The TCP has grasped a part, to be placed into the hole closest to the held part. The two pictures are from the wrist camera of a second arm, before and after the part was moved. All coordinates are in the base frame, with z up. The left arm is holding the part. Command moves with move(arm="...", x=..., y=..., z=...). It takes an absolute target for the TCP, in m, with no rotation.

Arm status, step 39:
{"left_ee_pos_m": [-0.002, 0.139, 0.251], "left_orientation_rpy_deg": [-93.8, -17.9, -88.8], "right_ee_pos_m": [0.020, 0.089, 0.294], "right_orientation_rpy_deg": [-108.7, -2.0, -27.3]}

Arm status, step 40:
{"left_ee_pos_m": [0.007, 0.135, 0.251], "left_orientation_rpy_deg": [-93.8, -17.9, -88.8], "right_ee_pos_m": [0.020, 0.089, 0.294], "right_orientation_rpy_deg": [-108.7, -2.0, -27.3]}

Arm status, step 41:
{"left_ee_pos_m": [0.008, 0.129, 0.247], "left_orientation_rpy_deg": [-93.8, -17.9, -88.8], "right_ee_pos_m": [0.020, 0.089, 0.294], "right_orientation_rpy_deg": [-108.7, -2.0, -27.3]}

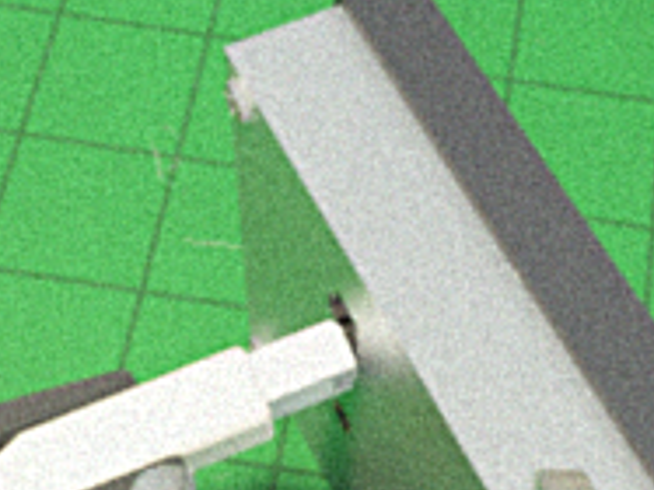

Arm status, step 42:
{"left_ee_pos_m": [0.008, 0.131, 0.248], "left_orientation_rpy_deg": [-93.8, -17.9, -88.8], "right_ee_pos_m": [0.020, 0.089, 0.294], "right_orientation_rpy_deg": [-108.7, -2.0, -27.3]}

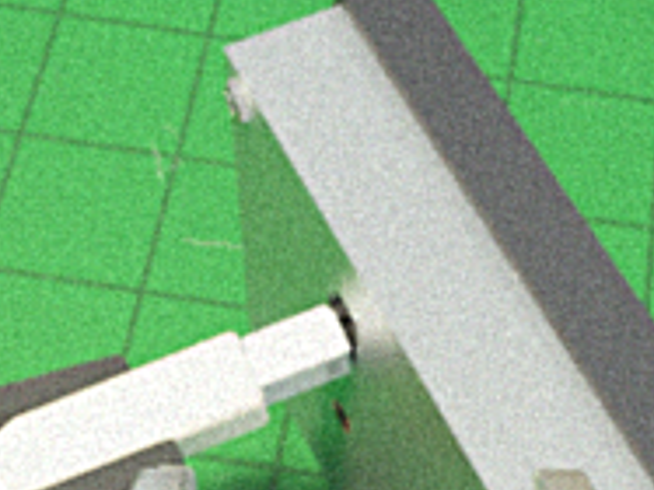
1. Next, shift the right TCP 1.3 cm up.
move(arm="right", x=0.020, y=0.089, z=0.307)

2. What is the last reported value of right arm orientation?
[-108.7, -2.0, -27.3]

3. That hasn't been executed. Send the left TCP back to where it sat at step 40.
move(arm="left", x=0.007, y=0.135, z=0.251)
